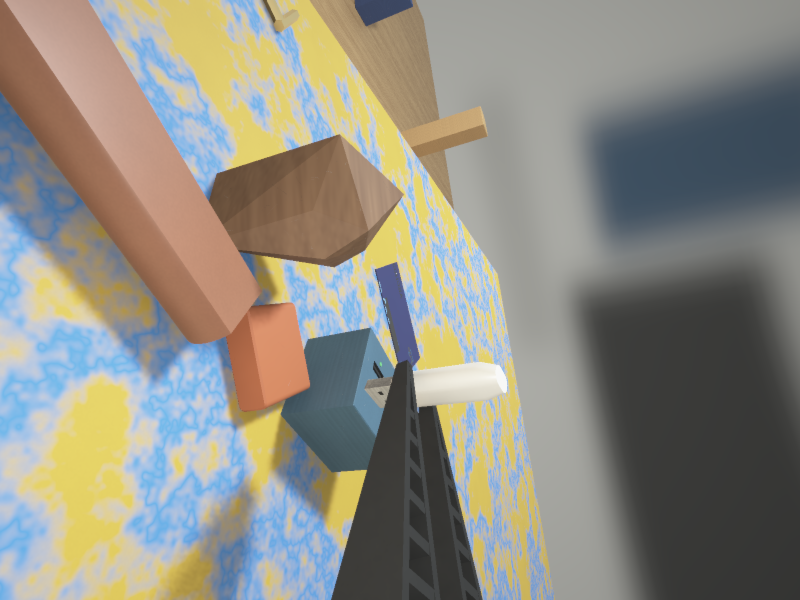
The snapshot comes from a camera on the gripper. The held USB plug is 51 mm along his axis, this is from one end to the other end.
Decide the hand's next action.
Swing the held USB plug's tail end 12° away from the viewer, pivoting on its tip. Shift the held USB plug 8.4 mm toward the top of the picture and 38.1 mm away from the viewer. Then push it straight in.
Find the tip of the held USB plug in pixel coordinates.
x=373, y=394
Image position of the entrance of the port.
x=378, y=373
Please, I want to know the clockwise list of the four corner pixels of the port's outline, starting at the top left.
x=374, y=360, x=384, y=377, x=382, y=385, x=372, y=368
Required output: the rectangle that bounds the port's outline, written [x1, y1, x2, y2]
[372, 360, 384, 385]
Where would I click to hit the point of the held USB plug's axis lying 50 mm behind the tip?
x=499, y=379
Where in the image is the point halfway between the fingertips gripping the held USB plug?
x=415, y=380
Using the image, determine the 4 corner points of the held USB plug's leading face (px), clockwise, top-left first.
x=367, y=379, x=383, y=398, x=379, y=408, x=363, y=389
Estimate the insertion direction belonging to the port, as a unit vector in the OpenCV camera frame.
[-0.93, 0.19, 0.32]
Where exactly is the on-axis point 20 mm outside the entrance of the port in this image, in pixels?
x=418, y=367
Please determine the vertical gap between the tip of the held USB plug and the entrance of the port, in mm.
12.8 mm
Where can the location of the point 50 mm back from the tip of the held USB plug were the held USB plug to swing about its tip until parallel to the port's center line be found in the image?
x=506, y=376
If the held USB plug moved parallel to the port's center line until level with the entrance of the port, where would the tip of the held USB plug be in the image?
x=343, y=398
